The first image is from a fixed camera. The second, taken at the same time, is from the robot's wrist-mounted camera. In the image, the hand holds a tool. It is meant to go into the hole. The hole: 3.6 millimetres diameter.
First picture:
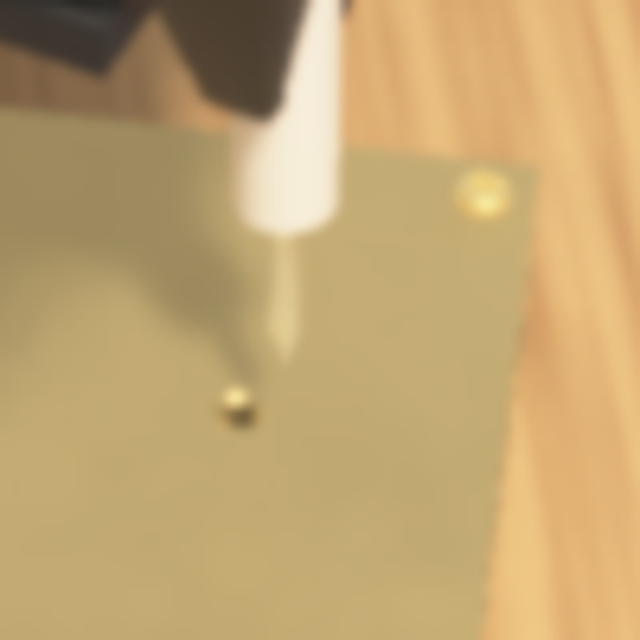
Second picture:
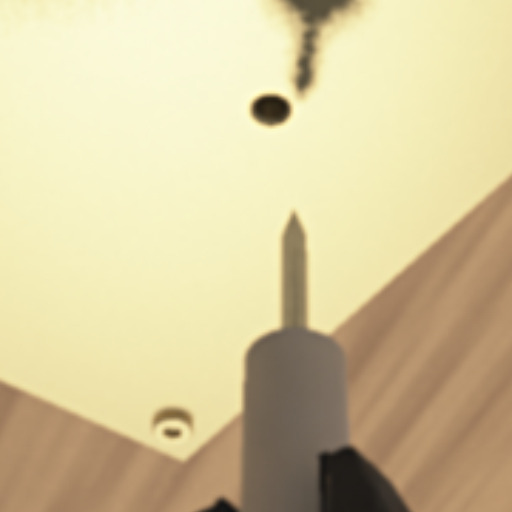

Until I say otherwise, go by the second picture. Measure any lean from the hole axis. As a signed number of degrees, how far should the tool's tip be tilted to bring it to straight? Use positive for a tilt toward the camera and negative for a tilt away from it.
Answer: +2°
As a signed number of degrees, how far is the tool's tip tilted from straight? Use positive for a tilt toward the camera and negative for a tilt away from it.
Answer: -2°
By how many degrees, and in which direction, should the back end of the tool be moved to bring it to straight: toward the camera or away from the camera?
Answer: 2°, away from the camera
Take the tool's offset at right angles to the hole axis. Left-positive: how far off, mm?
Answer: -2.1 mm
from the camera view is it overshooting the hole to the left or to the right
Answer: to the right
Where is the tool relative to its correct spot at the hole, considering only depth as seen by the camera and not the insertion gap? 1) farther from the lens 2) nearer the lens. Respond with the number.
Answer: 1
